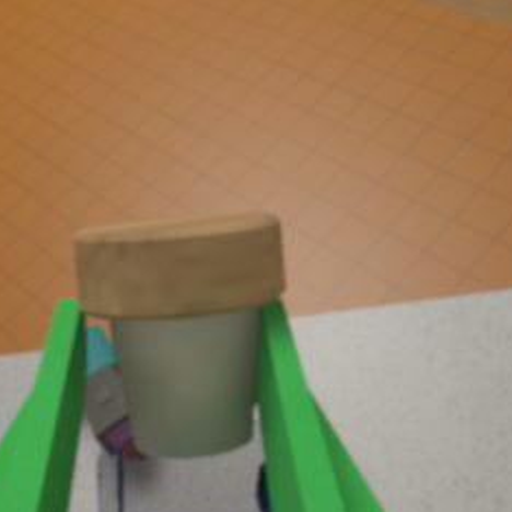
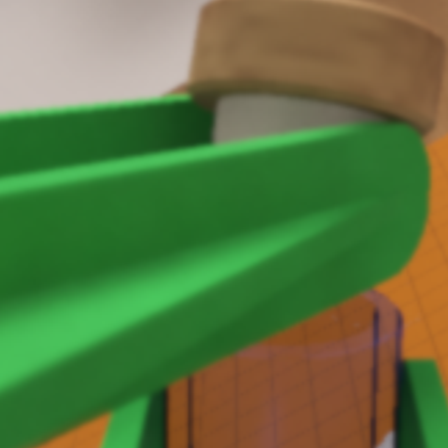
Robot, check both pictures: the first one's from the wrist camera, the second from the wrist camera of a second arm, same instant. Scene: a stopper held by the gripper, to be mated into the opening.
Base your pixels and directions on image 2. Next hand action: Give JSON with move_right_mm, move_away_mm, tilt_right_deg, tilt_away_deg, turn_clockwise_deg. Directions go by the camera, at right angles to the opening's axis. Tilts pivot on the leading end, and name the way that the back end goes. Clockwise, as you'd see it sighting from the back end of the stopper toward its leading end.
{"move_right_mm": 0.0, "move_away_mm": 0.0, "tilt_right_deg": -8, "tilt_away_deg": -19, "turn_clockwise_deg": 0}

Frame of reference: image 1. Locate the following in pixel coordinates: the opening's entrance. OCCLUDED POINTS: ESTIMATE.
(194, 461)

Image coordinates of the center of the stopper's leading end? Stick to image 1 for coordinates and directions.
(194, 438)

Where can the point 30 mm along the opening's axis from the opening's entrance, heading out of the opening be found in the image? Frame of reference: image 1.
(195, 296)

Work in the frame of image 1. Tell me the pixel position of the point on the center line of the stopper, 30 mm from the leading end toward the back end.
(178, 251)

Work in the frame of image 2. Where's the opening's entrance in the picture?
(283, 310)

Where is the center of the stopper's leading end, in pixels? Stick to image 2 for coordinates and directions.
(283, 279)

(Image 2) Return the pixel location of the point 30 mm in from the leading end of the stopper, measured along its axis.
(317, 59)

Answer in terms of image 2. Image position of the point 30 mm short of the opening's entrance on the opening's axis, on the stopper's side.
(286, 86)

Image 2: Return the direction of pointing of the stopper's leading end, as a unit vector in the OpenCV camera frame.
[-0.16, 0.97, -0.18]

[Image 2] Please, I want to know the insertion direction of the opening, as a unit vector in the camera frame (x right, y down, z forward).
[-0.01, 0.99, 0.16]

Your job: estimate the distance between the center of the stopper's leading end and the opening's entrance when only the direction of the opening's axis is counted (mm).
4.3 mm

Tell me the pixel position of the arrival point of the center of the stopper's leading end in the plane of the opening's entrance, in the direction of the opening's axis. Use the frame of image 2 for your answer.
(283, 310)

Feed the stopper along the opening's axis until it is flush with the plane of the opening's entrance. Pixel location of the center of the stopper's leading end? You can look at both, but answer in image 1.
(194, 461)
